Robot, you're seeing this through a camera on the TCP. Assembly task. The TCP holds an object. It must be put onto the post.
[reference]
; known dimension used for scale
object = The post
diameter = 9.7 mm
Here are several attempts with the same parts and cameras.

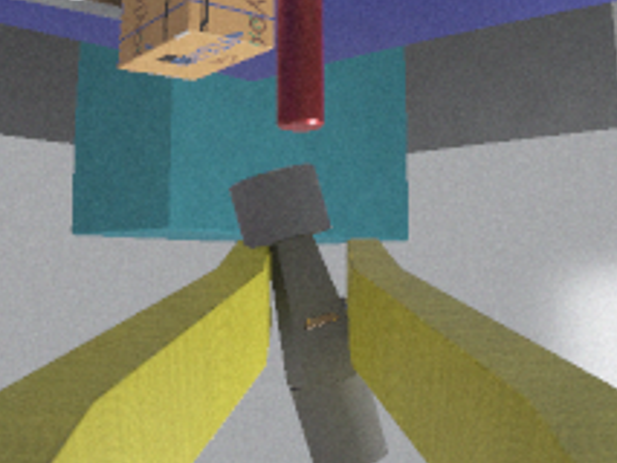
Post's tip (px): (300,127)
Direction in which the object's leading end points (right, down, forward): [-0.27, -0.96, 0.09]

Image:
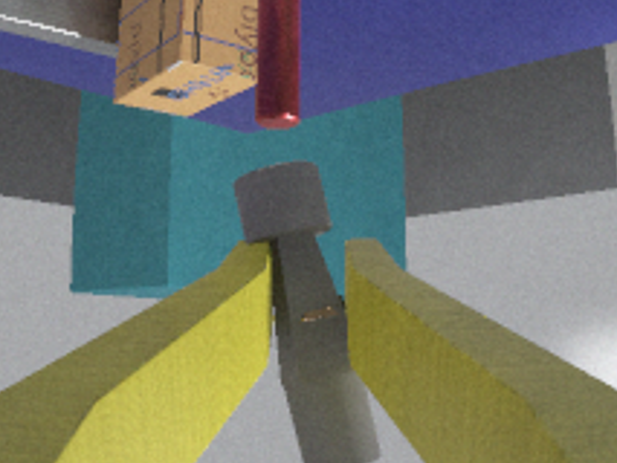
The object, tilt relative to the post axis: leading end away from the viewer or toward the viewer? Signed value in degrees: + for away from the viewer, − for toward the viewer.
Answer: +2.0
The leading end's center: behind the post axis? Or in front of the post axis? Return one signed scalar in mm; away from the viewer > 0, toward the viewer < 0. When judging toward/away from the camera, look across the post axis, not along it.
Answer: -4
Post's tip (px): (277,123)
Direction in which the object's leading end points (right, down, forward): [-0.23, -0.95, 0.20]

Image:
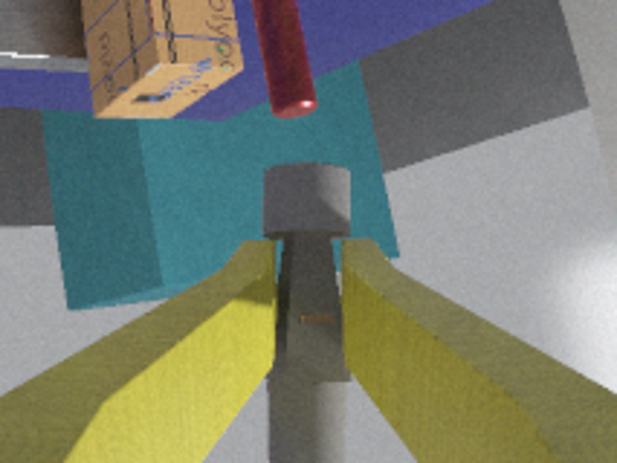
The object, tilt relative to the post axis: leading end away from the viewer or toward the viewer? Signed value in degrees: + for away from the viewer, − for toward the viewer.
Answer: +2.6
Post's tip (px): (295,112)
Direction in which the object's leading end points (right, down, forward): [0.00, -0.98, 0.19]

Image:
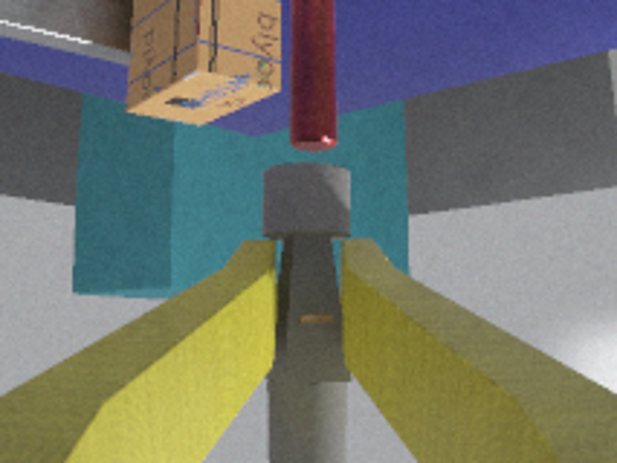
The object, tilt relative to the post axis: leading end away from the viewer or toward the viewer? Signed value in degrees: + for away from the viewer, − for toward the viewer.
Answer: +0.2
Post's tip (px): (313,146)
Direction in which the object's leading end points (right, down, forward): [0.00, -0.98, 0.19]

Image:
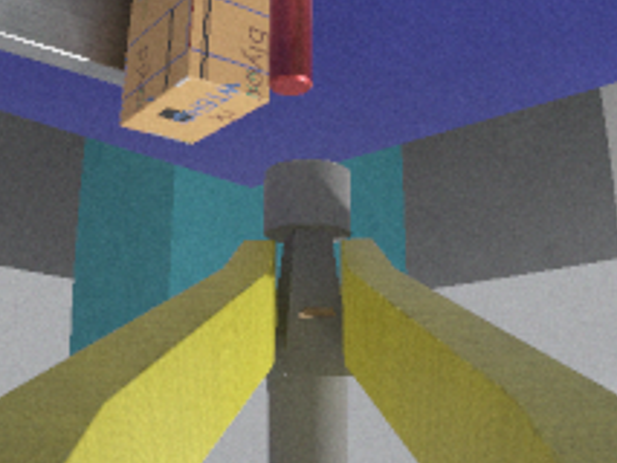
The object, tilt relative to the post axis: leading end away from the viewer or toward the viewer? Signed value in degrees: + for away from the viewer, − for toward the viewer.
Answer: 0.0
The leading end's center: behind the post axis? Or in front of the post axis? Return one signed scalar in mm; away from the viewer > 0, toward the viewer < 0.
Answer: +1
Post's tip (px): (290,87)
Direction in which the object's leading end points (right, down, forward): [0.00, -0.96, 0.29]
